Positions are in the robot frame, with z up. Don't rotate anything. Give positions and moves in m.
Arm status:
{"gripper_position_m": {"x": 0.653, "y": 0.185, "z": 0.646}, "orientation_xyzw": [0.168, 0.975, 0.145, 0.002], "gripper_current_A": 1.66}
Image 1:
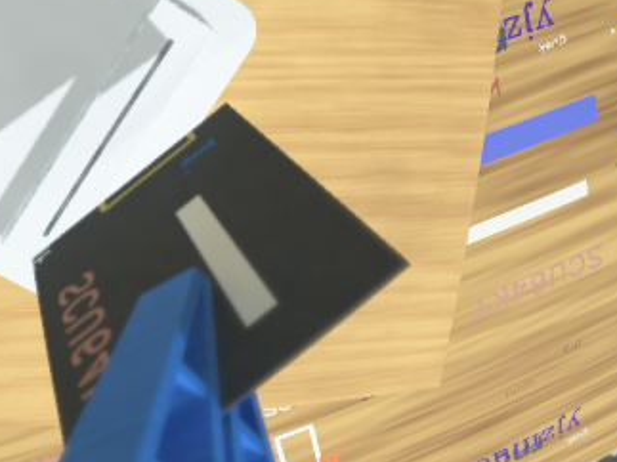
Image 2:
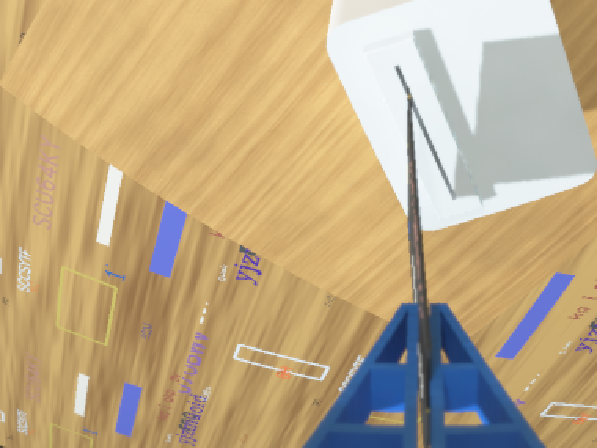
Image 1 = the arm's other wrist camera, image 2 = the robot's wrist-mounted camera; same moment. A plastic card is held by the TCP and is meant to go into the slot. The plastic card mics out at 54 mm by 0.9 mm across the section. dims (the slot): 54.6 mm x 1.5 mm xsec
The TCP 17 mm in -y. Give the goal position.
{"x": 0.653, "y": 0.168, "z": 0.646}
